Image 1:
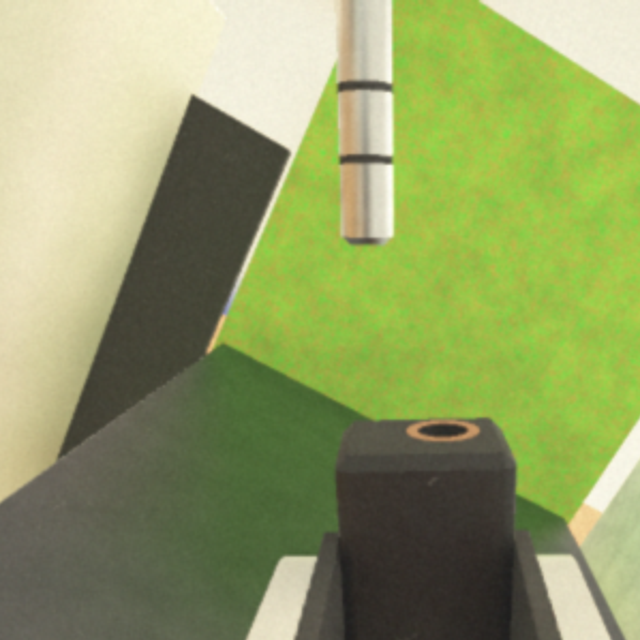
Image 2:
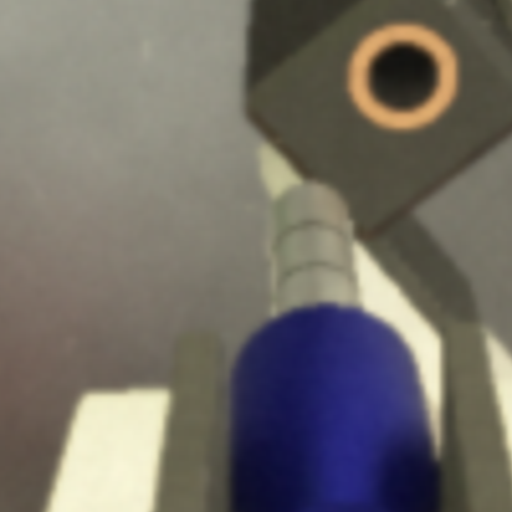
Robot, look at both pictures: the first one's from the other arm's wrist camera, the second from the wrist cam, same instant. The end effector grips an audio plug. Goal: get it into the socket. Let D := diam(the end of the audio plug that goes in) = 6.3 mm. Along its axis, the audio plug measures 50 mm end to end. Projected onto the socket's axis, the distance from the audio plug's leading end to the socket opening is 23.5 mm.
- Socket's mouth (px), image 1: (443, 430)
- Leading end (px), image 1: (367, 244)
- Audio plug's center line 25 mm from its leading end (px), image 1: (363, 7)
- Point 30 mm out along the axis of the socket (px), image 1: (442, 185)
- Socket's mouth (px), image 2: (403, 76)
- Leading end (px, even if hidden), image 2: (308, 215)
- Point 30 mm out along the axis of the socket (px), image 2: (428, 201)
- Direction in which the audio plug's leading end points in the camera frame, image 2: [-0.04, -0.39, 0.92]
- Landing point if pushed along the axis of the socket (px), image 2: (304, 116)
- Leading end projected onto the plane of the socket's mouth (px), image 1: (374, 426)

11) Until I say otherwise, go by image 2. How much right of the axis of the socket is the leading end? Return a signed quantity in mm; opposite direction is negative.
-9.4

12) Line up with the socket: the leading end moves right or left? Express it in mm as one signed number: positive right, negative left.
+9.4

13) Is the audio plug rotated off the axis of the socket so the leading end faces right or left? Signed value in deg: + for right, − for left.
-1

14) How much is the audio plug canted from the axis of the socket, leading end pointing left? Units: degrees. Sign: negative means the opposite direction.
+1

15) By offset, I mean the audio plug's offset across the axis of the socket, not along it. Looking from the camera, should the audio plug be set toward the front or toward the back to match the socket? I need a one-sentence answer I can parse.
It should be set toward the front.

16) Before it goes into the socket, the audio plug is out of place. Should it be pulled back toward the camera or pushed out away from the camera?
Pulled back
